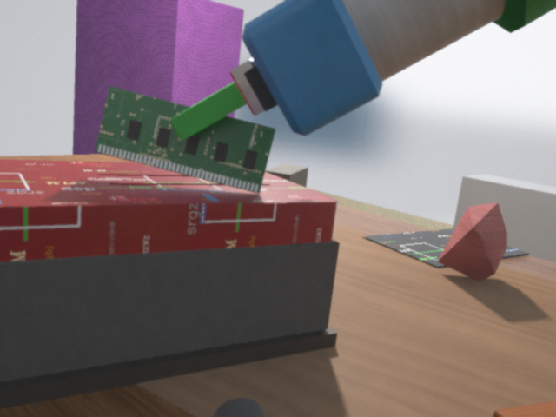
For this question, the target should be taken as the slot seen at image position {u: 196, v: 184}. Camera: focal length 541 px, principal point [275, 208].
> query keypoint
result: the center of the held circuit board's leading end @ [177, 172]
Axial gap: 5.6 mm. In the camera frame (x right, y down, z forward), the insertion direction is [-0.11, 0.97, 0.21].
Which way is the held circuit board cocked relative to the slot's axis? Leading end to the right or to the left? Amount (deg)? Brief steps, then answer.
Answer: Leading end at [177, 172]
10 mm back along its center line: [182, 152]
If it were straight, that would be at [178, 151]
The difference has a component of 3.4 px to the right
At about 2.17 px/mm, that's 3.4 / 2.17 = 1.6 mm
Its upper end leans asin(1.6 / 10) = 9° that way, so its leading end points to the left
Final answer: 9° left

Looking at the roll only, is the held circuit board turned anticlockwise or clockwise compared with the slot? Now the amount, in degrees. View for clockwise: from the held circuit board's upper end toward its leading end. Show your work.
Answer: Across its leading end, its midline runs from [98, 152] to [255, 192]
Matched to the slot, that would run from [95, 155] to [246, 187]
So it's rolled about 33° clockwise
Final answer: 33° clockwise

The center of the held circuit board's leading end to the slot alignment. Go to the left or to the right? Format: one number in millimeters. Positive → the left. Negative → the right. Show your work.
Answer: Leading end at [177, 172], slot at [196, 184]
Gap along the axis ≈ 5.6 mm
Pushed straight in, it lands at [176, 184]
Its miss has a component of 19.8 px to the left
Scale that way ≈ 2.12 px/mm
Offset = 19.8 / 2.12 = 9.3 mm
Final answer: -9.3

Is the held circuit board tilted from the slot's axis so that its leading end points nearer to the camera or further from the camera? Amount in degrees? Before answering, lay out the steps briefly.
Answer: If it were straight, the held circuit board would be seen about 80° from end-on
It's seen about 86° from end-on
Its upper end leans 86 - 80 = 6° further from the camera, so its leading end points nearer to the camera
Final answer: 6° nearer

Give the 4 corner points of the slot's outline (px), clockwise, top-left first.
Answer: [108, 183], [268, 184], [271, 185], [110, 184]

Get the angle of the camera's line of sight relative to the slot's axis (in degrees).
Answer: 79

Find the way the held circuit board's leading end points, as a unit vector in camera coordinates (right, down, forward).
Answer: [-0.25, 0.97, 0.08]
